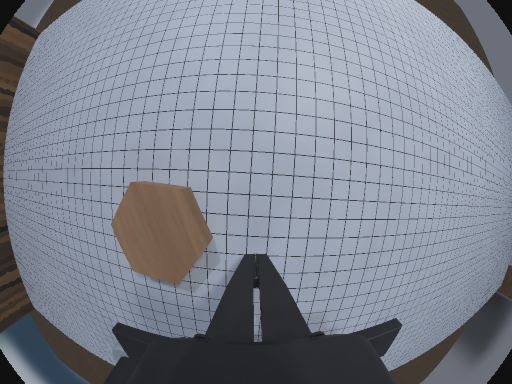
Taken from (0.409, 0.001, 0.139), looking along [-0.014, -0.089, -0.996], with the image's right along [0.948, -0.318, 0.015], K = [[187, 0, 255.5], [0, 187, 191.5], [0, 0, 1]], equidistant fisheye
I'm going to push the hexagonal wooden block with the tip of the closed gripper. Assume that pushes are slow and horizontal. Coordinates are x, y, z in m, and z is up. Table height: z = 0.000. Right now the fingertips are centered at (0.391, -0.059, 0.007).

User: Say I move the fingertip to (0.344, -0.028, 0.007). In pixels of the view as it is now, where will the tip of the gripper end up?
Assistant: (185, 238)

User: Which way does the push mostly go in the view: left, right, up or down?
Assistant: left

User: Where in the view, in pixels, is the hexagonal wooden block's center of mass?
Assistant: (158, 231)

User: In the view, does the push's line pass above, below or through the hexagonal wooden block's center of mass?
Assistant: Through it

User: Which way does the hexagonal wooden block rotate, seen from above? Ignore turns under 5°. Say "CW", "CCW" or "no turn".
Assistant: no turn

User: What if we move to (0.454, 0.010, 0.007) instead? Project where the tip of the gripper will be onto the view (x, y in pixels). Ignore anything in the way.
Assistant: (308, 144)
